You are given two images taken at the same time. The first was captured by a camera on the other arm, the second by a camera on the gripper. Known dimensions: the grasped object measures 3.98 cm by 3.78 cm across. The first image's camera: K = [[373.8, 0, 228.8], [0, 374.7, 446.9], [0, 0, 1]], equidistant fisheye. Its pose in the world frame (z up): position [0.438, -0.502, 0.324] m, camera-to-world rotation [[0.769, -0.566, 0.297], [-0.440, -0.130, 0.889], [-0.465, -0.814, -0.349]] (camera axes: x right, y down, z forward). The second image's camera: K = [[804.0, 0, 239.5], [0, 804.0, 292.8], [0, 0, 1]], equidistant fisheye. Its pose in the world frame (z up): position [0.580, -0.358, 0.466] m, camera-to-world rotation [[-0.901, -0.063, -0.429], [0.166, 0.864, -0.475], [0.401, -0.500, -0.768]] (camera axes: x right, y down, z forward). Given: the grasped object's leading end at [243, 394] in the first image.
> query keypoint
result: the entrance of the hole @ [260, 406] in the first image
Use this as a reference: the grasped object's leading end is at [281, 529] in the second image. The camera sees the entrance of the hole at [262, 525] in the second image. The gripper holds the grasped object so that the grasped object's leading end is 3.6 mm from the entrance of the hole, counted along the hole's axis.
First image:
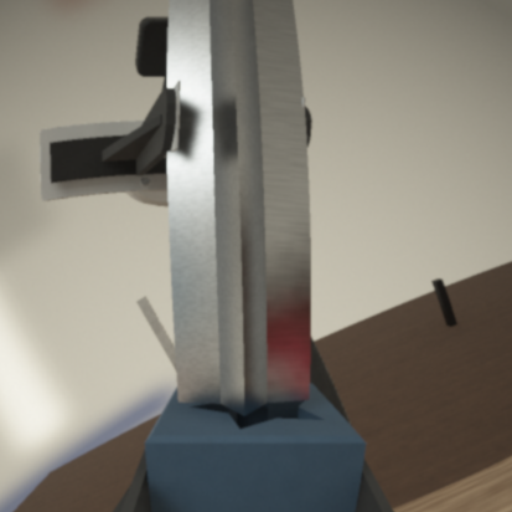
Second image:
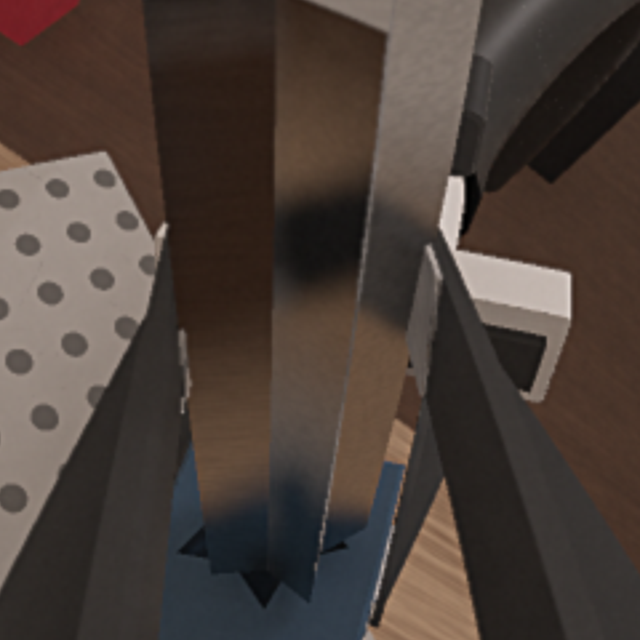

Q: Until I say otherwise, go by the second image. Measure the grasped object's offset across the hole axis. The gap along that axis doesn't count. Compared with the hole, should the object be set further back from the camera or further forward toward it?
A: Further back
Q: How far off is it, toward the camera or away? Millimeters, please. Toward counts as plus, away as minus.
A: +3 mm
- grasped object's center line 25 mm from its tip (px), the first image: [241, 315]
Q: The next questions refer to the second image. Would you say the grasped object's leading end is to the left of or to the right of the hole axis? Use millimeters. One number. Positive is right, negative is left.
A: 5
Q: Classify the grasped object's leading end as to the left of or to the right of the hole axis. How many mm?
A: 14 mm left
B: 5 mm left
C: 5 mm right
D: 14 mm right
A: C
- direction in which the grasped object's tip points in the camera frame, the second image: [0.02, 0.67, 0.75]
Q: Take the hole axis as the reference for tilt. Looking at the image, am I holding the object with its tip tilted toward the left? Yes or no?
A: Yes
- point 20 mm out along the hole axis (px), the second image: [259, 490]
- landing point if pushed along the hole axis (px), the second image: [281, 534]
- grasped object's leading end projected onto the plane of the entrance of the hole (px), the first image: [243, 405]
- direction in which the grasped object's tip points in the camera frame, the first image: [0.03, 0.92, 0.40]
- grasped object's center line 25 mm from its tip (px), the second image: [284, 481]
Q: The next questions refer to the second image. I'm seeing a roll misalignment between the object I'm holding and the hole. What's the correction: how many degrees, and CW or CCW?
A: 17° CW
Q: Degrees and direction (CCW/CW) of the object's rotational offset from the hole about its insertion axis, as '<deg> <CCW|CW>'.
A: 17 CCW
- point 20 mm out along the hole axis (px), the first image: [261, 343]
